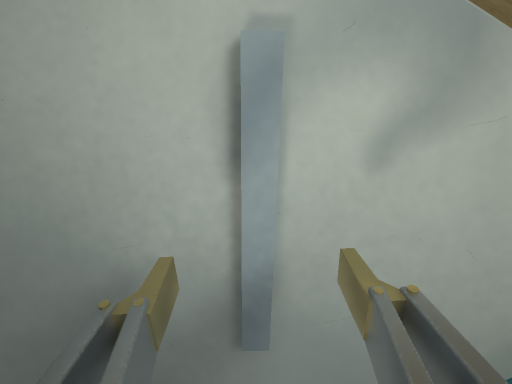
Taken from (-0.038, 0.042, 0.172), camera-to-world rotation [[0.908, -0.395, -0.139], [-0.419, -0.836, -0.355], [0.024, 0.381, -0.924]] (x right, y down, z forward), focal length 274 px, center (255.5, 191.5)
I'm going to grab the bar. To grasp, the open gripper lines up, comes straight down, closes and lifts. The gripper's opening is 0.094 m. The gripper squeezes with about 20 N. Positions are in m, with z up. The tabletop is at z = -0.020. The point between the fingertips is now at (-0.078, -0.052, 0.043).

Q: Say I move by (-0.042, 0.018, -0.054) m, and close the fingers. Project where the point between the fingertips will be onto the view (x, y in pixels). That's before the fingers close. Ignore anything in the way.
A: (195, 226)

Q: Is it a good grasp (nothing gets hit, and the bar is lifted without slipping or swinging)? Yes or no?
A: No
